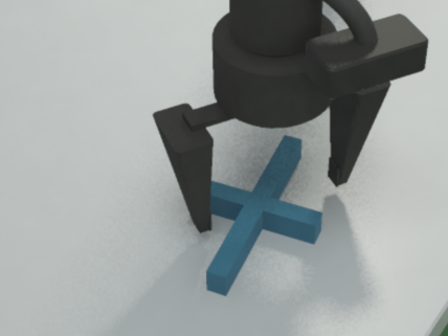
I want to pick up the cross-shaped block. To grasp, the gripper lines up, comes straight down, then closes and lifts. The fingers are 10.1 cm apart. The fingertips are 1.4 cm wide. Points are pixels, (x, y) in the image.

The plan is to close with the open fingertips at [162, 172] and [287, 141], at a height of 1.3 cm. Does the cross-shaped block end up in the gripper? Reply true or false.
false
